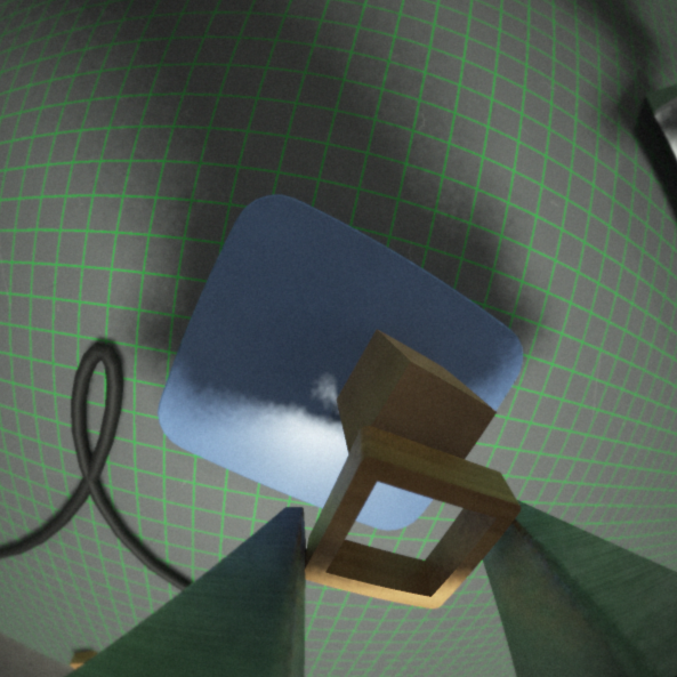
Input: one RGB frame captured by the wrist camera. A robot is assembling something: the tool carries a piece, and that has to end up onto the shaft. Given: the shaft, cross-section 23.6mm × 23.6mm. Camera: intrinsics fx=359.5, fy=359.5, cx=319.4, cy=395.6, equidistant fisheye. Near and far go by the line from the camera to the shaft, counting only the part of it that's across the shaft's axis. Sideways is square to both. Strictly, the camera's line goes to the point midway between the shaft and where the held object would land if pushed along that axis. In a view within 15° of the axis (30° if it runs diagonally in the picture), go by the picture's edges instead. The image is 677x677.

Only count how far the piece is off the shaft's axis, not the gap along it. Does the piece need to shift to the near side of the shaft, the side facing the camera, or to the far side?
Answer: near

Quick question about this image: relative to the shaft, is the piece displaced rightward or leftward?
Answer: It's displaced leftward.

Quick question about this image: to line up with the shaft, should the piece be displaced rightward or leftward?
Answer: It should be displaced rightward.

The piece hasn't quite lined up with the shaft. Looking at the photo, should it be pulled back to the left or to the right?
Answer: It should be pulled back to the right.

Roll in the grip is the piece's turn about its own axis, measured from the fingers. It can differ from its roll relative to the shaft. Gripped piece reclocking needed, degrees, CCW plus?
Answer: +21°

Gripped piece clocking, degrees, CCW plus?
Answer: -21°

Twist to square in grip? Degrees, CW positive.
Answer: -21°

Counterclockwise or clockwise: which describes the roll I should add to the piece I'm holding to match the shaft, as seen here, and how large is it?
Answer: Clockwise, 8°.

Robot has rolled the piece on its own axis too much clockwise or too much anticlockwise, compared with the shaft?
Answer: anticlockwise

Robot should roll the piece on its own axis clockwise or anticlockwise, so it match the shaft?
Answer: clockwise

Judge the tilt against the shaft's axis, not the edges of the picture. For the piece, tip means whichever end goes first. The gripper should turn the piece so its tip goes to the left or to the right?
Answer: So the tip goes to the left.

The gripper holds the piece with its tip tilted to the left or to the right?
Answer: The tip is tilted to the right.

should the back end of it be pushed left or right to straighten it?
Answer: right
